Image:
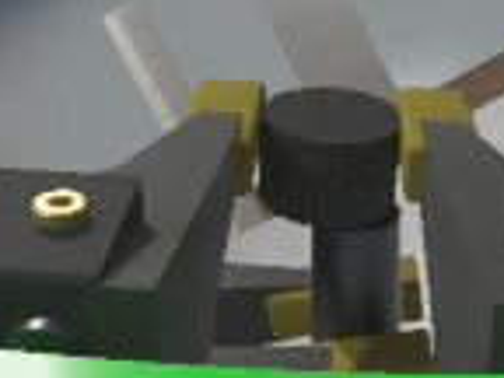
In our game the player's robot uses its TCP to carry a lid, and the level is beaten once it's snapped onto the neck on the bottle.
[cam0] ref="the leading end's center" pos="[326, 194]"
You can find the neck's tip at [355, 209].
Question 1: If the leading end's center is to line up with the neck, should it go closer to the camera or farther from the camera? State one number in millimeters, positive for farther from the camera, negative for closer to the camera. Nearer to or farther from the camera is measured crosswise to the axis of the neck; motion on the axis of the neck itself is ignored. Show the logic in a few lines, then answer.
Leading end at [326, 194], neck at [355, 209]
Gap along the axis ≈ 1.0 mm
Pushed straight on, it lands at [326, 201]
Its miss has a component of 8.2 px farther from the camera
Scale that way ≈ 3.32 px/mm
Offset = 8.2 / 3.32 = 2.5 mm
=> -2.5

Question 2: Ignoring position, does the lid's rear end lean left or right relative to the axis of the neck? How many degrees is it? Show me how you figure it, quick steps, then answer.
Leading end at [326, 194]
10 mm back along its center line: [331, 125]
If it were straight, that would be at [325, 124]
The difference has a component of 6.1 px right
At about 7.83 px/mm, that's 6.1 / 7.83 = 0.8 mm
Its rear end leans asin(0.8 / 10) = 5° that way, so its leading end points left
=> 5° right

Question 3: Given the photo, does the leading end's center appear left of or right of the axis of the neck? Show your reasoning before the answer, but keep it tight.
Leading end at [326, 194], neck at [355, 209]
Gap along the axis ≈ 1.0 mm
Pushed straight on, it lands at [326, 201]
Its miss has a component of 29.4 px left
Scale that way ≈ 7.65 px/mm
Offset = 29.4 / 7.65 = 3.8 mm
=> Left

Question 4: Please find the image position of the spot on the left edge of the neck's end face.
[310, 209]

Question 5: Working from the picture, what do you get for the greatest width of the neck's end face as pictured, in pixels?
91

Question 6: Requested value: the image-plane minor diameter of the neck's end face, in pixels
40

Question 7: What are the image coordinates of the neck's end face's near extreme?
[356, 230]

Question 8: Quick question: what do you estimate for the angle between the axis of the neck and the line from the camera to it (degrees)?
64

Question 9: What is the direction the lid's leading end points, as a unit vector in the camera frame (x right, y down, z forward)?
[-0.09, 0.93, 0.36]

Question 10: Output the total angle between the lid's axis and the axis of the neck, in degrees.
5
